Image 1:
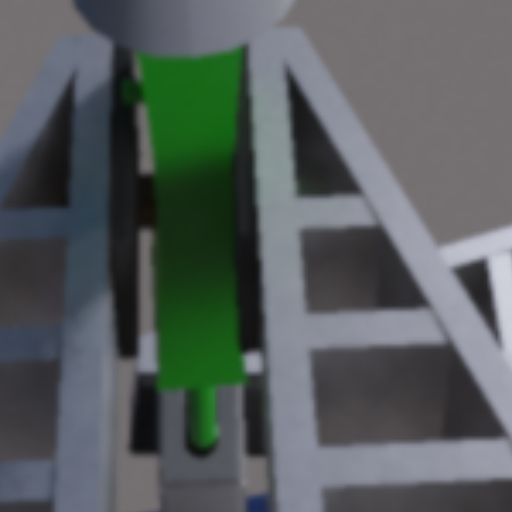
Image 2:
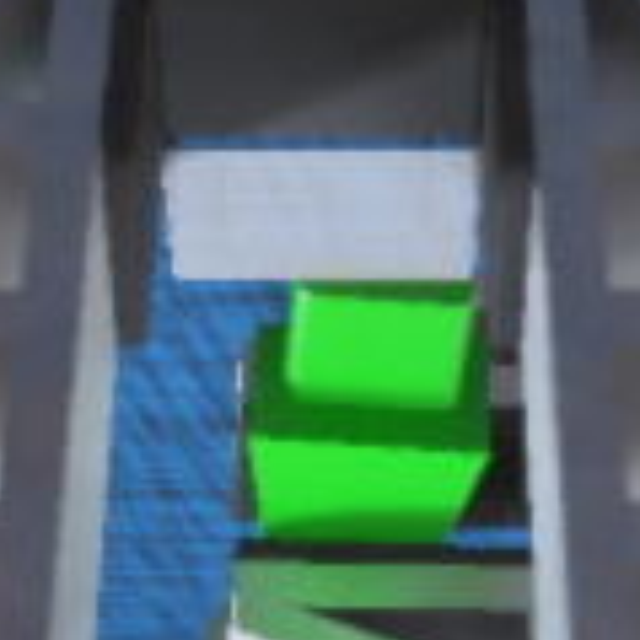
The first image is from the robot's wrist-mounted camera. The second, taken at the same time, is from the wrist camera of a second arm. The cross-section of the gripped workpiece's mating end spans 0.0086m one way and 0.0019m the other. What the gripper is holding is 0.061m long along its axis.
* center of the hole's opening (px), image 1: (200, 404)
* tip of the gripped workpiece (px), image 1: (200, 399)
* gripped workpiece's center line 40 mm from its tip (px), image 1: (185, 14)
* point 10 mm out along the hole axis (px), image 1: (196, 334)
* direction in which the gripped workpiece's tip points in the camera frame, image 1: [0.00, 0.77, 0.64]
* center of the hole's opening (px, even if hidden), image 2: (324, 217)
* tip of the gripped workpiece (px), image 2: (386, 284)
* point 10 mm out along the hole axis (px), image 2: (325, 328)
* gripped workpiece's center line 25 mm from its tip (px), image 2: (350, 525)
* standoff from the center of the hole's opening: 5.7 mm
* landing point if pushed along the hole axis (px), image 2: (387, 220)
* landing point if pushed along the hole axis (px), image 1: (202, 437)

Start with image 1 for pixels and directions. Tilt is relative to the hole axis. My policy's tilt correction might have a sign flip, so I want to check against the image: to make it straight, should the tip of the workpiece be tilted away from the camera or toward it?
The tip should be tilted away from the camera.

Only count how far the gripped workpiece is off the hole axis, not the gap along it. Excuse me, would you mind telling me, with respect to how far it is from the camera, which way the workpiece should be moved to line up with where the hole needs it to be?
Farther from the camera

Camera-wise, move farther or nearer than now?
Farther
